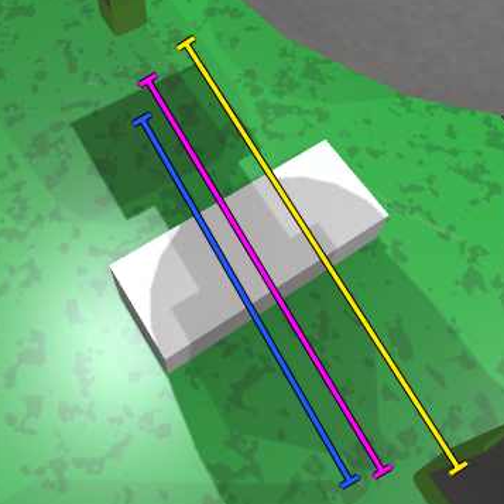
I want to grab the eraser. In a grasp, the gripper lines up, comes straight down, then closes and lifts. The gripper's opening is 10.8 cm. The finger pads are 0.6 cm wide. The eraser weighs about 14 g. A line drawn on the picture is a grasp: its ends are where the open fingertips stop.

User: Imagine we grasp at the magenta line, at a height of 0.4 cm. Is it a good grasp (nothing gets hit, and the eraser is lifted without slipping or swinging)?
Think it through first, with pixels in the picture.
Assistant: Open fingertips: (147, 80) and (382, 471)
Way in: clear.
The fingers overlap it by 0.9 cm from their tips.
Width at the pads: 2.3 cm
Once gripped, the pads press on it head-on.
Weight: about 14 g
Center of mass: (250, 250), 0.1 cm horizontally from the middle of where it's gripped
The pads can hold that.
Answer: Yes
